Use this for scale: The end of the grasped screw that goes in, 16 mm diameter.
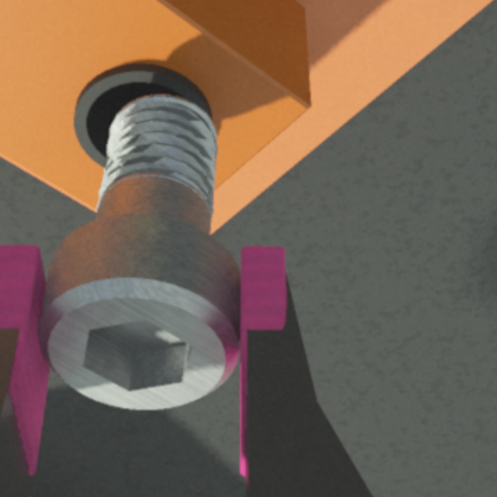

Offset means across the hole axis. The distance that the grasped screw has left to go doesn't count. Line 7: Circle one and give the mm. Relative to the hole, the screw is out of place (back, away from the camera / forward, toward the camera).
Forward, toward the camera, 4.5 mm
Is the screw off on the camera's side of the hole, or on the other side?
the camera's side
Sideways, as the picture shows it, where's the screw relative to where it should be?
Too far right
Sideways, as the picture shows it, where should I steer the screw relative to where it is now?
Further left
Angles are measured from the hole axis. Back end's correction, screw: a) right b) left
a
